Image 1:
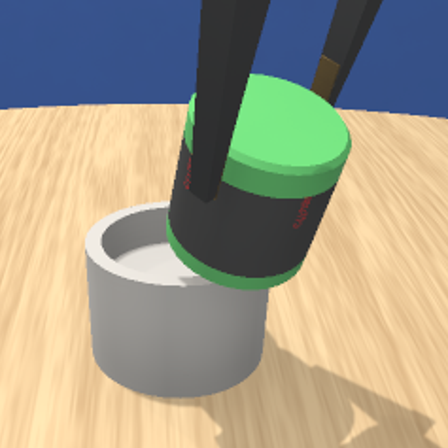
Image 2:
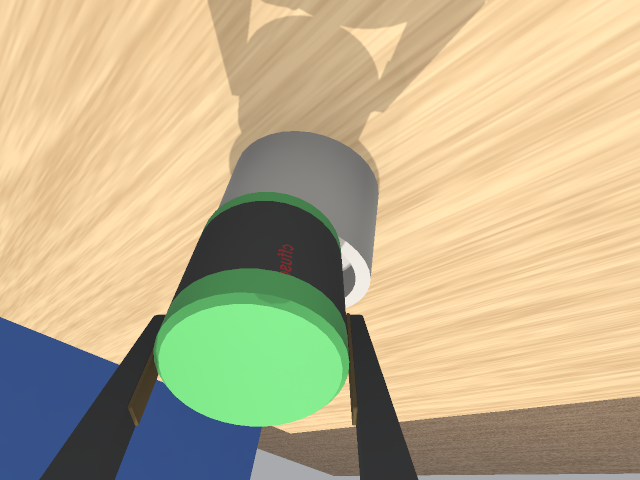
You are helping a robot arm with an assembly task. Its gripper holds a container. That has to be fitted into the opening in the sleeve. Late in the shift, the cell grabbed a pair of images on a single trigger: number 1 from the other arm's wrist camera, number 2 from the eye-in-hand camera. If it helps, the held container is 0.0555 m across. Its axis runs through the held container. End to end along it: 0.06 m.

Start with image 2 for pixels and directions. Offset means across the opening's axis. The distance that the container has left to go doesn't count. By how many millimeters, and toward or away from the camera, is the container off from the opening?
27.0 mm toward the camera.
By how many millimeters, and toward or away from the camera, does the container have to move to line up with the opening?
27.0 mm away from the camera.
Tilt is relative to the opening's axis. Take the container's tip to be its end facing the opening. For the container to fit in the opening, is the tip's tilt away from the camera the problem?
Yes
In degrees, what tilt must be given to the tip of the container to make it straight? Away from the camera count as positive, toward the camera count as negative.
-20°
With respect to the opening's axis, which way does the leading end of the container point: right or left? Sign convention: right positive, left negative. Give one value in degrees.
-4
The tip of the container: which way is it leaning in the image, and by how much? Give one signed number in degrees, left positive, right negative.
4°
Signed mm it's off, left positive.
8.2 mm
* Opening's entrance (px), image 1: (179, 238)
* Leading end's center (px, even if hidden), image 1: (235, 238)
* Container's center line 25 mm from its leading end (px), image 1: (250, 192)
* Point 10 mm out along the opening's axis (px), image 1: (179, 216)
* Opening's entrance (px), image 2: (285, 272)
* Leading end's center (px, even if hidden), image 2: (271, 251)
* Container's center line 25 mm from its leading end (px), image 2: (264, 292)
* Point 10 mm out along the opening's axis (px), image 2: (281, 290)
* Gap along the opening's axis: 9.2 mm
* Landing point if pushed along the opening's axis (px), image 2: (276, 233)
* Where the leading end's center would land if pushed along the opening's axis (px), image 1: (234, 259)
